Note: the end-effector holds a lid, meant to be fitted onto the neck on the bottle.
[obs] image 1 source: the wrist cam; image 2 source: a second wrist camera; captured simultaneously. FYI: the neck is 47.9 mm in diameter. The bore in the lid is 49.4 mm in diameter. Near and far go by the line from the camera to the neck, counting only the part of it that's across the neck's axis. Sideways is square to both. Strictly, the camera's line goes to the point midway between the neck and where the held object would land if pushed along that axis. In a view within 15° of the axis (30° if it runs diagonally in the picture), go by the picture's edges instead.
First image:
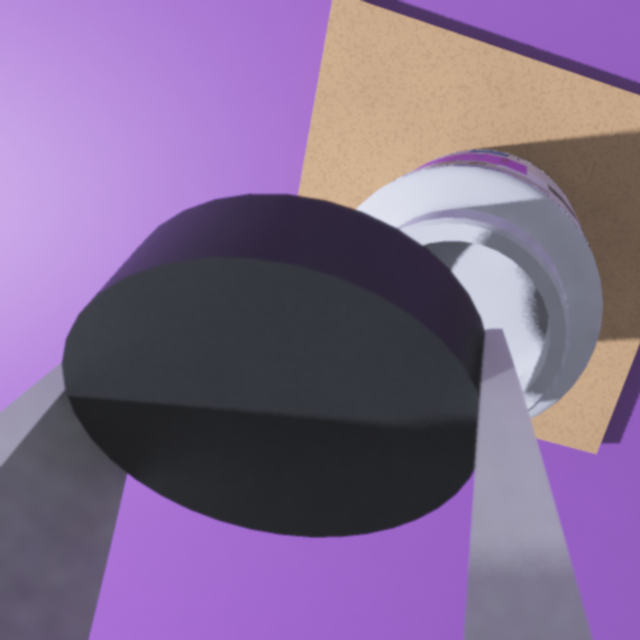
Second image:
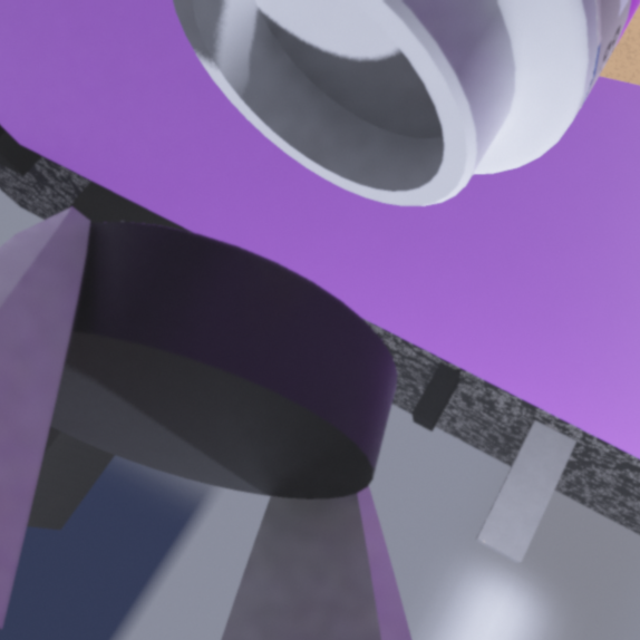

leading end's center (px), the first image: (314, 352)
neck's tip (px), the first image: (455, 334)
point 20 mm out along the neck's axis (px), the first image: (443, 372)
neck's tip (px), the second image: (319, 91)
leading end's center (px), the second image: (225, 341)
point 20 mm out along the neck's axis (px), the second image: (235, 200)
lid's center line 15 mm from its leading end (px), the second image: (185, 433)
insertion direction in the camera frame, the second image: [0.47, -0.82, 0.32]
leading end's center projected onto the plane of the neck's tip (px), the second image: (341, 177)
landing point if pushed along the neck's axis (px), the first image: (367, 291)

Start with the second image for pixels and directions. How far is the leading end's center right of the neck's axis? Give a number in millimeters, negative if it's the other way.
9.8

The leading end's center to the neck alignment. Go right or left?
left

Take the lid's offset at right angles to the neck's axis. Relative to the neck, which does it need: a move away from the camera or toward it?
toward

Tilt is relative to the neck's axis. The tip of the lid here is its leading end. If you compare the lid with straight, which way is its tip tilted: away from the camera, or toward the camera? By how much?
Away from the camera, 17 degrees

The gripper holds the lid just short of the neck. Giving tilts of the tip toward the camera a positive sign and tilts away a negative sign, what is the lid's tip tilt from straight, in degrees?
-17°

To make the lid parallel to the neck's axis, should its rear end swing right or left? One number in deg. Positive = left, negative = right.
10

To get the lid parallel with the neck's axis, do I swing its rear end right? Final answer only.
no

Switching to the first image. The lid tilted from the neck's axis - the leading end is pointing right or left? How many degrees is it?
left, 11°

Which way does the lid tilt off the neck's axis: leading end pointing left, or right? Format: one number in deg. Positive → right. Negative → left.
-11
